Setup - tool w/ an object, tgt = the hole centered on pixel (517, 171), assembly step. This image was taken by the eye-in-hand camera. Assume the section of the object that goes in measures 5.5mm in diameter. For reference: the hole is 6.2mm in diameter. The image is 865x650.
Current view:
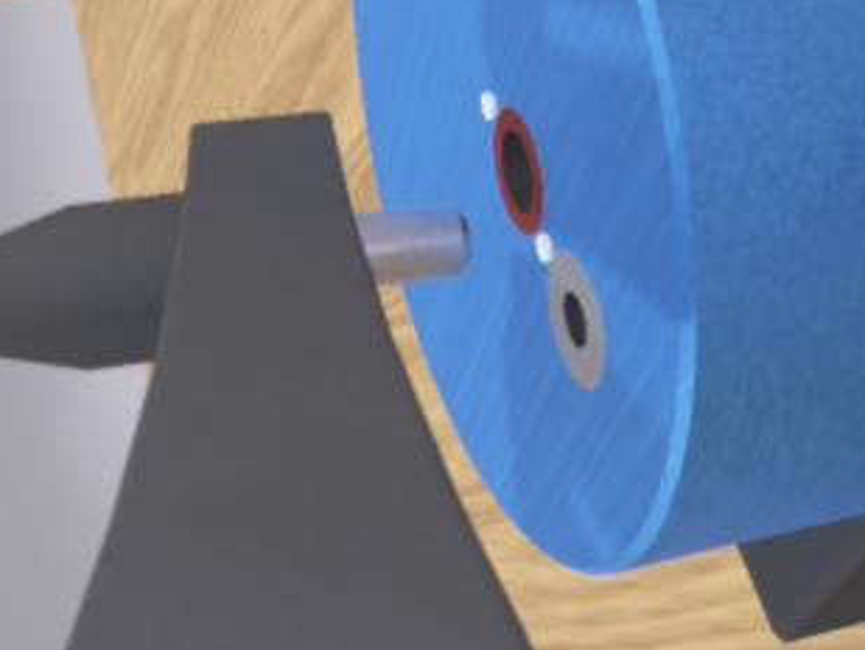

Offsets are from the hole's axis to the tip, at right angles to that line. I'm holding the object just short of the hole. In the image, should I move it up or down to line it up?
up

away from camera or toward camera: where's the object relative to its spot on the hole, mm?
away from camera, 3 mm

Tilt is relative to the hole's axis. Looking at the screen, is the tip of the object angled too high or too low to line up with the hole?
Too low

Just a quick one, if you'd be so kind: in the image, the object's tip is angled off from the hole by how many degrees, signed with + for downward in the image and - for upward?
+3°

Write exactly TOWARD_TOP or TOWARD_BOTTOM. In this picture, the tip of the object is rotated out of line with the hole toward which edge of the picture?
TOWARD_BOTTOM

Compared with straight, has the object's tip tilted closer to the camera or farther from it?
Closer to the camera.

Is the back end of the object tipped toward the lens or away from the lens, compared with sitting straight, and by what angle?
Away from the lens, 2°

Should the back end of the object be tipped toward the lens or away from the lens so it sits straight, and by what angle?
Toward the lens, 2°
